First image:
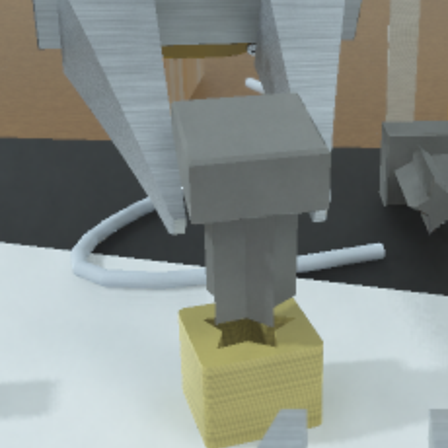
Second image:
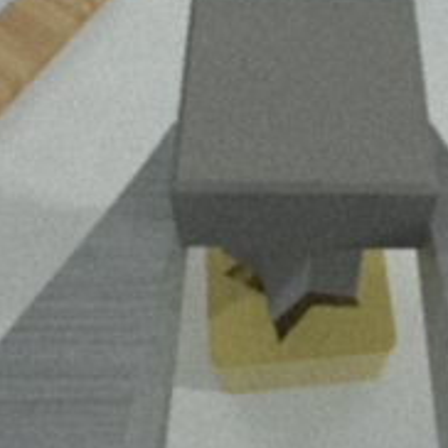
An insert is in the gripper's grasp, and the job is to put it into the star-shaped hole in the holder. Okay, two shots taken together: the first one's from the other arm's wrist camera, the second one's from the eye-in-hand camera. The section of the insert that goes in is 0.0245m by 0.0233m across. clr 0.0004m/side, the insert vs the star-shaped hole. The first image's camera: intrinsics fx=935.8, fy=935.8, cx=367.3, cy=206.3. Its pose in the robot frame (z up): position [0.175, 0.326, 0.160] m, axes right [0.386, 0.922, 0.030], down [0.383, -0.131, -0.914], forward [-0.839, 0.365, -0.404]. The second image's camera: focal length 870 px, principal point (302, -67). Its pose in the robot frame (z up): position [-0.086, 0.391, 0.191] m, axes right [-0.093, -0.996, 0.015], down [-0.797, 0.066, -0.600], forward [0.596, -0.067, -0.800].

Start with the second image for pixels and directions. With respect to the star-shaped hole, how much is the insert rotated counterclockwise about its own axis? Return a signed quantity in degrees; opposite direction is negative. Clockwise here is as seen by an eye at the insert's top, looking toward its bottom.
-5
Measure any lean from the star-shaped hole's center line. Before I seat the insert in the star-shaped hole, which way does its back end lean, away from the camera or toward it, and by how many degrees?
Away from the camera, by 8 degrees.
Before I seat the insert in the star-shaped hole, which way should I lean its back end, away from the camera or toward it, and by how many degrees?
Toward the camera, by 8 degrees.
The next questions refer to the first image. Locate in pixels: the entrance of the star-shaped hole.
(248, 326)
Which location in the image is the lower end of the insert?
(249, 304)
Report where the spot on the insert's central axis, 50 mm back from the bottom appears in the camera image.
(247, 140)
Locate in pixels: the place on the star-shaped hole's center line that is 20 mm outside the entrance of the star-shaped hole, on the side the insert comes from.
(247, 261)
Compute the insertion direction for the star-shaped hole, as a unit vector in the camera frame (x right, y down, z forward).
[-0.03, 0.91, 0.40]
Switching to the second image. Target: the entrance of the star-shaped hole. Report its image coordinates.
(296, 267)
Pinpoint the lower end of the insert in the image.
(294, 256)
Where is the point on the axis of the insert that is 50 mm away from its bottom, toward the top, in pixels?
(302, 96)
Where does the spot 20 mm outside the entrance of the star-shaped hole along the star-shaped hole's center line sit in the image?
(297, 232)
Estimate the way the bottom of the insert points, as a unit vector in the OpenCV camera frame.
[-0.03, 0.70, 0.71]
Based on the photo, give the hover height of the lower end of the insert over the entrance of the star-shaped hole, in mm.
6.9 mm
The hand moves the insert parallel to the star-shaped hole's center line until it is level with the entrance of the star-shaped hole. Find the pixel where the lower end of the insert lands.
(294, 267)
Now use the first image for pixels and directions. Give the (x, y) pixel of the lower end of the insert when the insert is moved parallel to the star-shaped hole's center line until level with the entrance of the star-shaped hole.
(250, 326)
